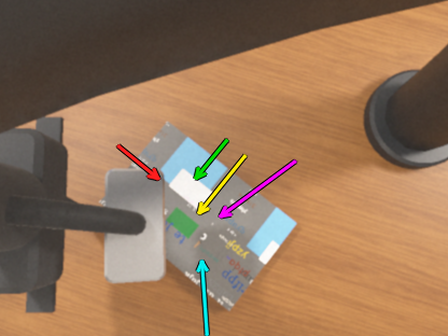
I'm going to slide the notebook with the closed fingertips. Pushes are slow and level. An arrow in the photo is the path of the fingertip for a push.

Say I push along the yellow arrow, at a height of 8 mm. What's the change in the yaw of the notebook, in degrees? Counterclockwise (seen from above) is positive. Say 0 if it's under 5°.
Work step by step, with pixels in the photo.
The push goes from (244, 156) to (199, 212).
In the photo, it goes mostly down.
The center of mass is at (197, 212).
The push's line passes through the center of mass.
Pushing down, through the center of mass, slides it with almost no turn.
Answer: 0
